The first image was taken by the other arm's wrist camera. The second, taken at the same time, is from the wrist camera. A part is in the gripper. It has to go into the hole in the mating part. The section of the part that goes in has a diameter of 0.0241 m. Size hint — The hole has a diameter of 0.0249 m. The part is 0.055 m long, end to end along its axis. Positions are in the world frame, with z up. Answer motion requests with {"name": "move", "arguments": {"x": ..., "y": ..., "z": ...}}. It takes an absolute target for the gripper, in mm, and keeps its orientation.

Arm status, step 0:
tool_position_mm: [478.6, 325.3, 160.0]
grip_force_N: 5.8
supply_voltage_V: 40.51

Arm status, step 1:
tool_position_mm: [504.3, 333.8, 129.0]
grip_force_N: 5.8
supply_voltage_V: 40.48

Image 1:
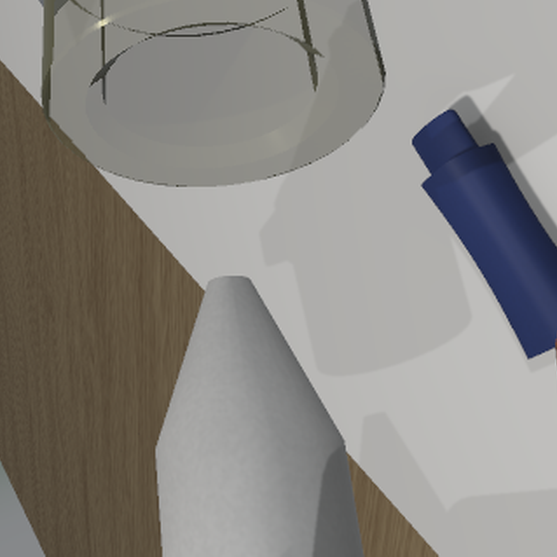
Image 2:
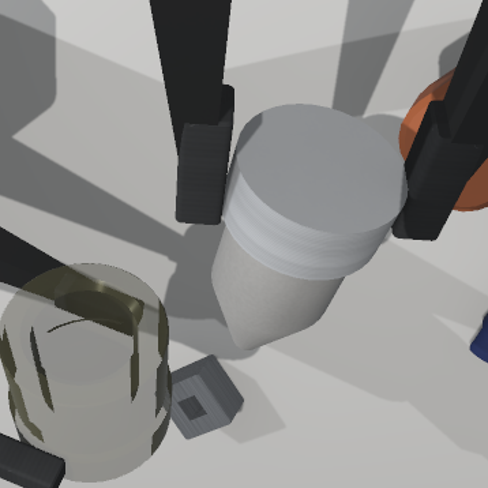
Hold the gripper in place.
{"name": "move", "arguments": {"x": 504.3, "y": 333.8, "z": 129.0}}

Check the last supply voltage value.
40.48 V

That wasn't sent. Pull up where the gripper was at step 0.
[478.6, 325.3, 160.0]
